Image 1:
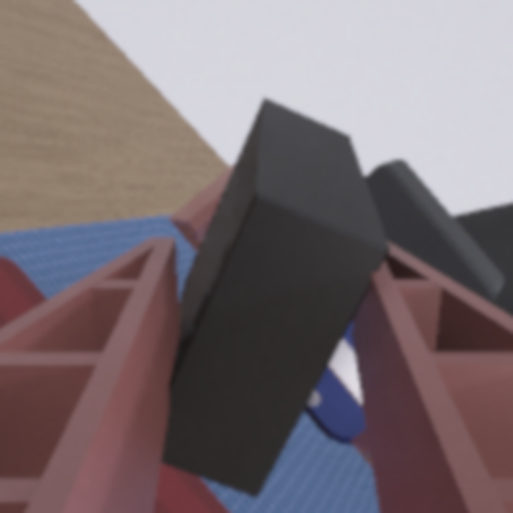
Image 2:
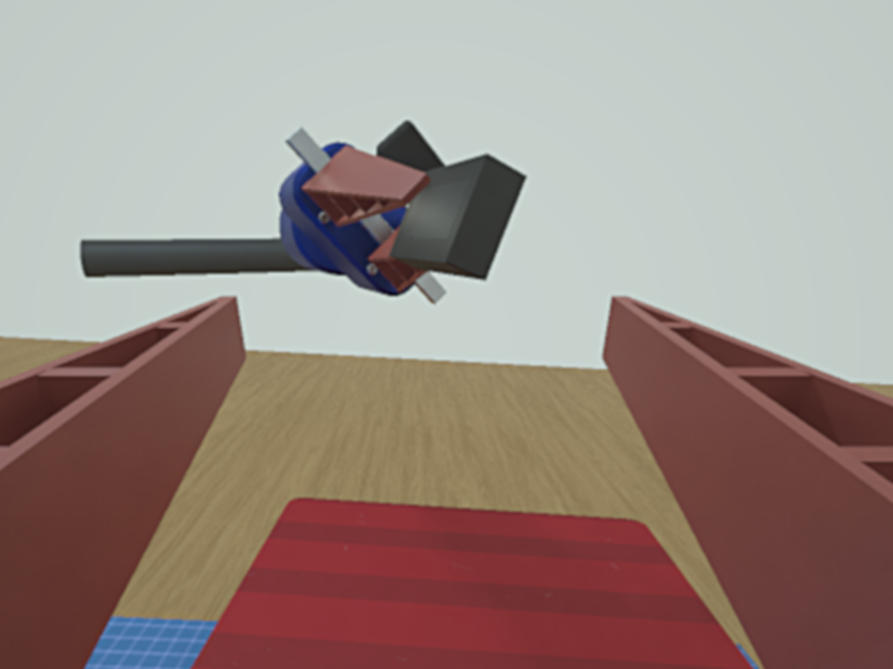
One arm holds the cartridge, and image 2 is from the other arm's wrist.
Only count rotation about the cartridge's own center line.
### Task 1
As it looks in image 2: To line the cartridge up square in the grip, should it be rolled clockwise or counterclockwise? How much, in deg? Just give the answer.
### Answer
24 degrees clockwise
